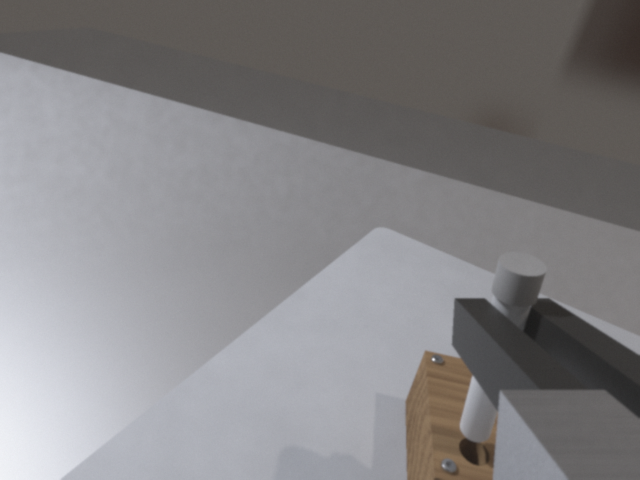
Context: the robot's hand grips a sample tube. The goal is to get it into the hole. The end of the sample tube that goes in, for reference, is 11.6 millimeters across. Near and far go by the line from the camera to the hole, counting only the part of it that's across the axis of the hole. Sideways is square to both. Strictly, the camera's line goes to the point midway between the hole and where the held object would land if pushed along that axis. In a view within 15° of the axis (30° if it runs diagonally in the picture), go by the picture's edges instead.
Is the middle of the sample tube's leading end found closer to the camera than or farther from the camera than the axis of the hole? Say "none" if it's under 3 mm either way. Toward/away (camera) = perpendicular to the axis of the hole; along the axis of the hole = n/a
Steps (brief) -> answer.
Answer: Lower end at (474,430), hole at (474,451)
Gap along the axis ≈ 9.4 mm
Pushed straight in, it lands at (466,445)
Its miss has a component of 0.8 px farther from the camera
Scale that way ≈ 1.88 px/mm
Offset = 0.8 / 1.88 = 0.4 mm
So: none
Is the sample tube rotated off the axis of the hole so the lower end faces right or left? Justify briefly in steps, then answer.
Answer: Lower end at (474,430)
50 mm back along its center line: (502,332)
If it were straight, that would be at (524,337)
The difference has a component of 21.0 px left
At about 3.28 px/mm, that's 21.0 / 3.28 = 6.4 mm
Its top leans asin(6.4 / 50) = 7° that way, so its lower end points right
So: Right
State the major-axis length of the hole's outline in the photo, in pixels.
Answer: 35 px
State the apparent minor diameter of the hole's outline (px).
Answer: 23 px
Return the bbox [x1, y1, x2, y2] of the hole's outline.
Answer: [458, 437, 489, 465]
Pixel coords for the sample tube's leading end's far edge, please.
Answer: (479,422)
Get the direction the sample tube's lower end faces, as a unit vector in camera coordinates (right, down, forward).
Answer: [-0.02, 0.87, 0.49]
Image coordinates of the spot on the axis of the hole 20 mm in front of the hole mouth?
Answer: (491,419)
